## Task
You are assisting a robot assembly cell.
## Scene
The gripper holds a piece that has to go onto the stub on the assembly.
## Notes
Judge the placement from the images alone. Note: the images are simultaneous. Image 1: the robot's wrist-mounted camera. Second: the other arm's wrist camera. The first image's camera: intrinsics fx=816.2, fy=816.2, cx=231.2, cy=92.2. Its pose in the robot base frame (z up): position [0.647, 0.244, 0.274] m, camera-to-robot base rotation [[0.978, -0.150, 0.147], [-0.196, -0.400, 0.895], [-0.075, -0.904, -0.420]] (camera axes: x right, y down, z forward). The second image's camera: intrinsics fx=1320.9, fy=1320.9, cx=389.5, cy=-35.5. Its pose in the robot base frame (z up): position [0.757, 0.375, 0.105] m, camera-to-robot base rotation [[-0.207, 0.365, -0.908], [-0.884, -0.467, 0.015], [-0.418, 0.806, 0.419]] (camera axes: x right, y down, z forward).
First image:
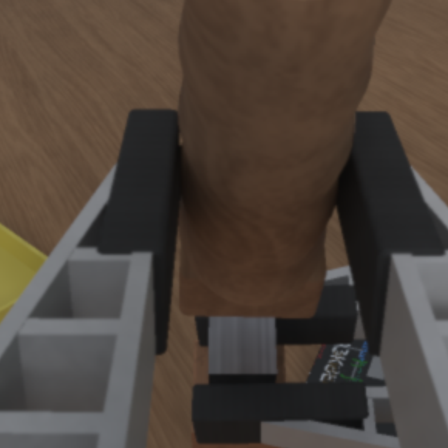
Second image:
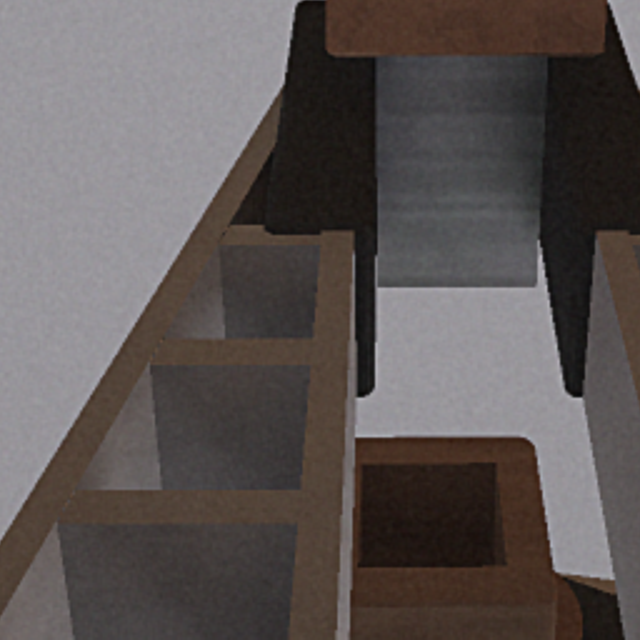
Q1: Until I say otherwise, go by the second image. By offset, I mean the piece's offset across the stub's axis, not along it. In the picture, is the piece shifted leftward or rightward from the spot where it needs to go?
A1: It's shifted leftward.
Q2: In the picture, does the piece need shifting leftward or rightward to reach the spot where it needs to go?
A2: It needs shifting rightward.
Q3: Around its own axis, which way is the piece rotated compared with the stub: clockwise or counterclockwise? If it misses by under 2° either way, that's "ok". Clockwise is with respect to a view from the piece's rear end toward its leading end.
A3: ok
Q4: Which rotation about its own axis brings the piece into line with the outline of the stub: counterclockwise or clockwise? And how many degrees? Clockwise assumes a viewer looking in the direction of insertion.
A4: 0.0°
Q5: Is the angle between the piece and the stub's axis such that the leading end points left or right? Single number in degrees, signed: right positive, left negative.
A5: -0.3
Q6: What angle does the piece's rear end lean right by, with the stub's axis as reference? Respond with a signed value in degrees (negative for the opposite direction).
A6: 0.3
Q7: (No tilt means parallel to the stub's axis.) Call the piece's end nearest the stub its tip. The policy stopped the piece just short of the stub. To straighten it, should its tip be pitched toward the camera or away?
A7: Its tip should be pitched toward the camera.
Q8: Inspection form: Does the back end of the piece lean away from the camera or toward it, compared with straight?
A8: The back end leans 2.0° toward the camera.
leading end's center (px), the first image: (246, 256)
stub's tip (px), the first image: (242, 340)
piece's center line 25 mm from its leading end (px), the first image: (258, 167)
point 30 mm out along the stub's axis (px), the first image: (247, 262)
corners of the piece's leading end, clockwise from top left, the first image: (183, 199), (307, 202), (316, 319), (178, 316)
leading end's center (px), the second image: (430, 512)
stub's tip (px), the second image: (453, 242)
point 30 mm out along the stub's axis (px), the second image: (447, 520)
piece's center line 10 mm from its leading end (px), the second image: (429, 597)
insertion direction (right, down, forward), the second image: [0.00, -0.93, -0.37]
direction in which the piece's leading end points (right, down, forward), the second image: [0.00, -0.94, -0.34]
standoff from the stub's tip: 29.0 mm
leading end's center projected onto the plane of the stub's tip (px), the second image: (434, 242)
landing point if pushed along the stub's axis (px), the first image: (242, 332)
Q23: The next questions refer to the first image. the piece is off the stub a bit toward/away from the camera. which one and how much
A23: away, 1.6 mm
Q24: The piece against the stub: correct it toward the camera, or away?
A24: toward the camera
